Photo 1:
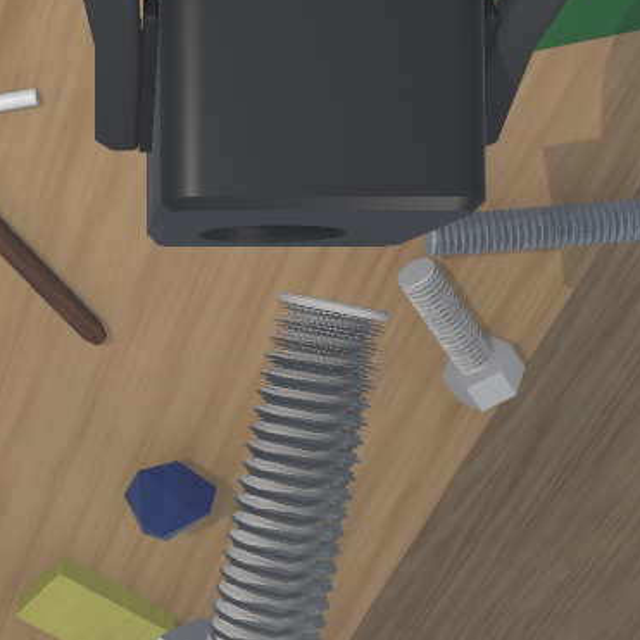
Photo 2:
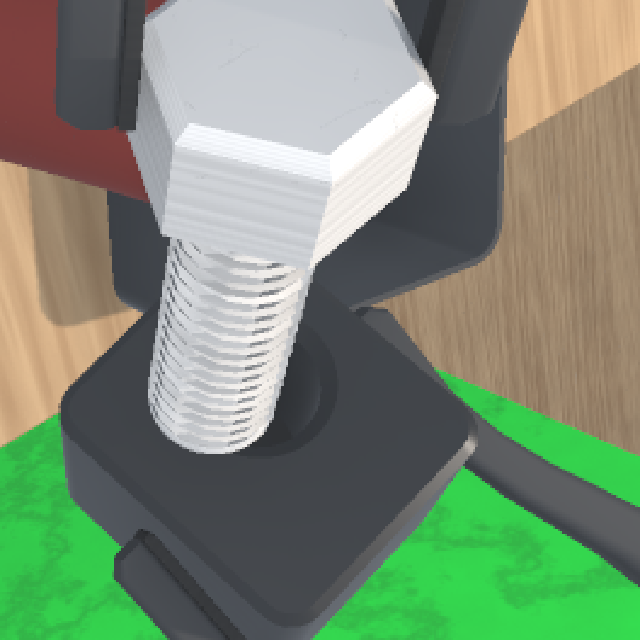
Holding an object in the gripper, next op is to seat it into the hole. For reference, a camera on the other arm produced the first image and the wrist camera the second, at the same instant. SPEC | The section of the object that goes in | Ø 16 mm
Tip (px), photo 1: x=333, y=301
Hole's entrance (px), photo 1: x=271, y=234
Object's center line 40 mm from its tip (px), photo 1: x=274, y=583
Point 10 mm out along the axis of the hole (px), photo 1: x=271, y=307
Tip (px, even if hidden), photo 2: x=210, y=401
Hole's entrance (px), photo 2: x=257, y=381
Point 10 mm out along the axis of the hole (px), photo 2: x=263, y=357
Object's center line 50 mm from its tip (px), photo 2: x=262, y=156
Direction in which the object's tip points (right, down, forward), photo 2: [0.01, 0.52, 0.85]
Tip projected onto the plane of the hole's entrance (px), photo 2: x=206, y=422
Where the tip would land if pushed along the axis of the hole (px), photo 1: x=333, y=235
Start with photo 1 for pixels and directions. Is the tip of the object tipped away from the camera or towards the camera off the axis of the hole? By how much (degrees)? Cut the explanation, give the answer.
Towards, 4°
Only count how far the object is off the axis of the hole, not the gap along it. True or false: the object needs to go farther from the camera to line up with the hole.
False
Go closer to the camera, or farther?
Closer.
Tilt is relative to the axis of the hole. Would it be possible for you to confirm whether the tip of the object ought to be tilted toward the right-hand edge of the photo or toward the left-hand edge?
It ought to be tilted toward the left-hand edge.
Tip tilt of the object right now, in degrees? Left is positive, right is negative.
-12°
